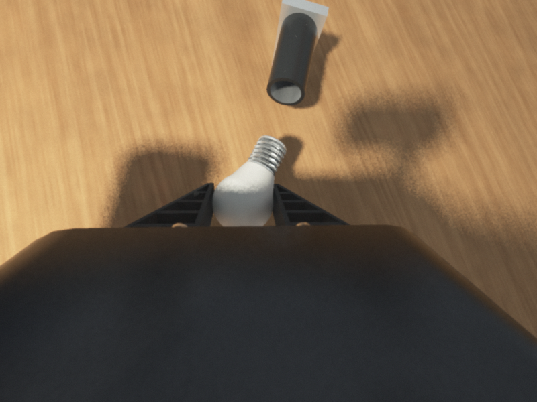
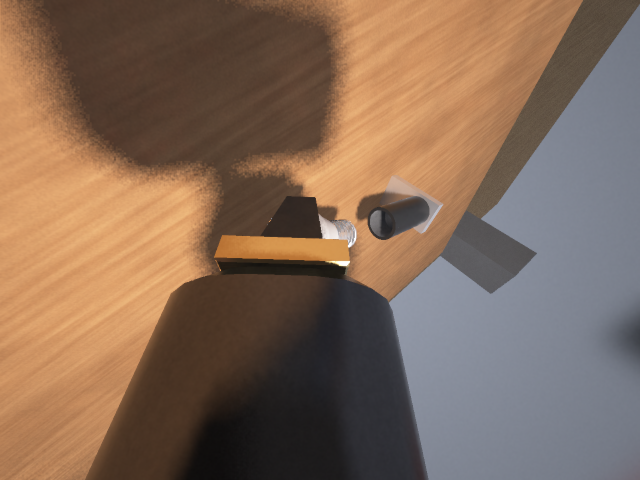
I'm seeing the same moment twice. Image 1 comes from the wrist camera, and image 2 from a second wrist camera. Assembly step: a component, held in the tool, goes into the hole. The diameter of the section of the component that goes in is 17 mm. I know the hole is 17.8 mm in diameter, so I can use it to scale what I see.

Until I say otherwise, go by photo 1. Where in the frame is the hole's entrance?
[285, 92]
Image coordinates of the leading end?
[273, 144]
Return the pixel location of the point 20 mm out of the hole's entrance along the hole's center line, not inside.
[278, 124]
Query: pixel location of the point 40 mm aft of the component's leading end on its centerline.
[239, 209]
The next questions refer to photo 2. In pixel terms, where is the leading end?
[345, 234]
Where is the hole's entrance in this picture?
[380, 223]
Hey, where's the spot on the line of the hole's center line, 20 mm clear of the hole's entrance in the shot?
[360, 231]
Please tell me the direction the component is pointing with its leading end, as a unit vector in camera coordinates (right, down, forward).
[0.68, -0.09, 0.73]
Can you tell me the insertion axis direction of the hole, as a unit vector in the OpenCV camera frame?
[0.76, -0.27, 0.59]
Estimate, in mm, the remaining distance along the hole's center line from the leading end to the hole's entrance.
31.6 mm
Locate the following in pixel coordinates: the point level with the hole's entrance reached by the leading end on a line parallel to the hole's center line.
[379, 221]
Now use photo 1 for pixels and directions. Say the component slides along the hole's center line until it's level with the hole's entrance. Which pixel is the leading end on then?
[284, 94]
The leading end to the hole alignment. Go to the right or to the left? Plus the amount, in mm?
right, 0.6 mm
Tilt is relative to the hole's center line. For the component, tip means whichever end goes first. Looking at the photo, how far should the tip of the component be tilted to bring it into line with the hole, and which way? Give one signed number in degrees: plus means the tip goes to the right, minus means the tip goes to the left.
-13.7°
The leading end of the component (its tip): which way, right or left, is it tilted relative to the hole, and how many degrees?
Right, 13.7°
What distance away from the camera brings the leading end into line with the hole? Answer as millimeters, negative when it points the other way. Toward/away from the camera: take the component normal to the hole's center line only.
-1.8
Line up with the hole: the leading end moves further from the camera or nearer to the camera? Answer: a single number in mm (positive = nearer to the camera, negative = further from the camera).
+1.8
